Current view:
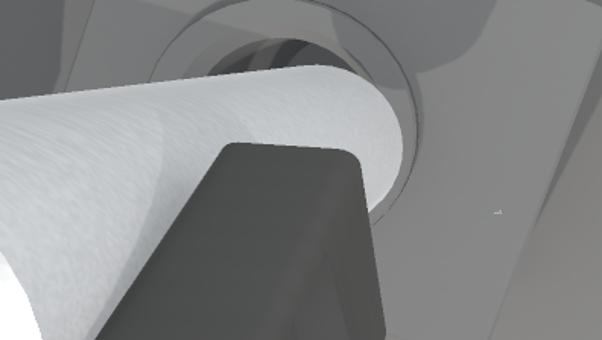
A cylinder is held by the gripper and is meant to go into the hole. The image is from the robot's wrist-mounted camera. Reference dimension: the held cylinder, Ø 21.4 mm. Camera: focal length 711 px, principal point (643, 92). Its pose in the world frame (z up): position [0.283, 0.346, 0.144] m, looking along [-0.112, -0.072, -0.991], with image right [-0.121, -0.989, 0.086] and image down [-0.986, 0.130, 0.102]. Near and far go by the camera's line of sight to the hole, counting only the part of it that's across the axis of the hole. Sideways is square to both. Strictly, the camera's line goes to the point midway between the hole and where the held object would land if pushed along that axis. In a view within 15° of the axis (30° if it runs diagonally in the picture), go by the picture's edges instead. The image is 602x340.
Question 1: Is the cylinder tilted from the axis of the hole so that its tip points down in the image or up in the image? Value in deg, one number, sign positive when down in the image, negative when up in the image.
1
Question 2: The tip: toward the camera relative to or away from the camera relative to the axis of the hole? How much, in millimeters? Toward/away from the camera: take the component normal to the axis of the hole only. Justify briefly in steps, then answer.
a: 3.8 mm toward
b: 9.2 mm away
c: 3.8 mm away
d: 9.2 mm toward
Tip at (323, 144), hole at (280, 129)
Gap along the axis ≈ 11.1 mm
Pushed straight in, it lands at (350, 131)
Its miss has a component of 63.0 px toward the camera
Scale that way ≈ 6.85 px/mm
Offset = 63.0 / 6.85 = 9.2 mm
=> d
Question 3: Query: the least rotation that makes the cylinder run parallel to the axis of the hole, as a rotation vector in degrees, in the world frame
[-1, -1, 0]
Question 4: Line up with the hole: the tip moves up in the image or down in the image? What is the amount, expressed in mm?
Up, 4.2 mm
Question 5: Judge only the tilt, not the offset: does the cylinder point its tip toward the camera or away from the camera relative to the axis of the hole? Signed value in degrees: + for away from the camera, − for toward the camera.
1
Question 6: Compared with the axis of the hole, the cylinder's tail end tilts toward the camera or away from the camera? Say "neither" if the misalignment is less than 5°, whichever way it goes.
neither
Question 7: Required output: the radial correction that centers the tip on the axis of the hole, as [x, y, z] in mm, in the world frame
[1.6, 10.0, 0.0]
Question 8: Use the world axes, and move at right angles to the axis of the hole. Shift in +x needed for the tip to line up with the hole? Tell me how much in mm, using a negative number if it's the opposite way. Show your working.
Move down in the image ≈ -4.2 mm, along [-0.96, -0.27, 0.00]
Move away from the camera ≈ 9.2 mm, along [-0.27, 0.96, 0.00]
x: -4.2 × -0.96 + 9.2 × -0.27 = 1.5 mm
=> 1.5
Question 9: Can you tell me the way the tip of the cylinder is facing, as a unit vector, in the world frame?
[-0.02, 0.01, -1.00]
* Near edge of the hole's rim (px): (365, 94)
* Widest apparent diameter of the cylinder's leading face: 135 px
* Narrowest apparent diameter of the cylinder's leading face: 128 px
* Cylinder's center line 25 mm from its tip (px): (234, 183)
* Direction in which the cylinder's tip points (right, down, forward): [-0.09, -0.08, 0.99]
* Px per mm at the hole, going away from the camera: 6.9
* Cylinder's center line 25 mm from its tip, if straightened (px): (232, 188)
